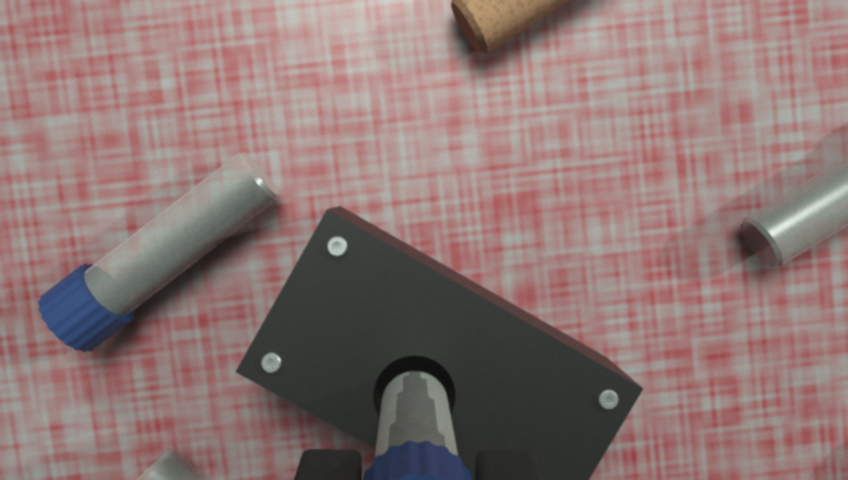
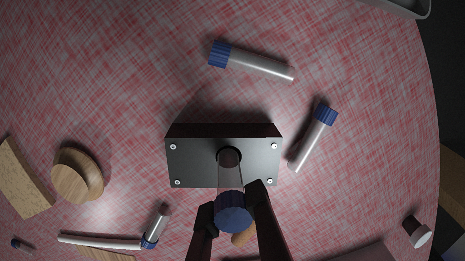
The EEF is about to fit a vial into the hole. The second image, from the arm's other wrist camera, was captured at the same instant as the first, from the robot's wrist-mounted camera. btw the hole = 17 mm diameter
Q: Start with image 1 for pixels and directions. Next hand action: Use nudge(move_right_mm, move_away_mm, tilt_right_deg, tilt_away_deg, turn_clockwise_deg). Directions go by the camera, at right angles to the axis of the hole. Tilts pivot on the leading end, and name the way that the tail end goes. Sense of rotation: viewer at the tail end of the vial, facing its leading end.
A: nudge(0.0, -0.9, 0, 0, 0)

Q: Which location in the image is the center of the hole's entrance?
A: [414, 396]

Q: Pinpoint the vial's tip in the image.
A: [414, 402]

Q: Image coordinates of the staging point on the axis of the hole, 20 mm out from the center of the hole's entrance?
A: [415, 429]

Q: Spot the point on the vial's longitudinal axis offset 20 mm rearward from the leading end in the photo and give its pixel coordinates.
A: [415, 436]

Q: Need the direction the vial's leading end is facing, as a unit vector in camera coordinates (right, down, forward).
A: [-0.02, -0.07, 1.00]

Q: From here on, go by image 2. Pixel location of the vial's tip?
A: [227, 157]

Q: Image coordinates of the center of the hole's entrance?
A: [228, 157]

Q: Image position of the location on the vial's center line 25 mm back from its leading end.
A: [229, 179]

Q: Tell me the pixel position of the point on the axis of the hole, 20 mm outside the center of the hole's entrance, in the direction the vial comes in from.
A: [230, 174]

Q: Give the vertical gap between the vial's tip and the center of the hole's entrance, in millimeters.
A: 1.1

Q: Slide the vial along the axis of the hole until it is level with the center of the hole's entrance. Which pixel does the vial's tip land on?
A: [227, 156]

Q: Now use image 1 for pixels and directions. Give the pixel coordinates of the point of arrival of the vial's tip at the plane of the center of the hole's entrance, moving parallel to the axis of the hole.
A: [414, 400]
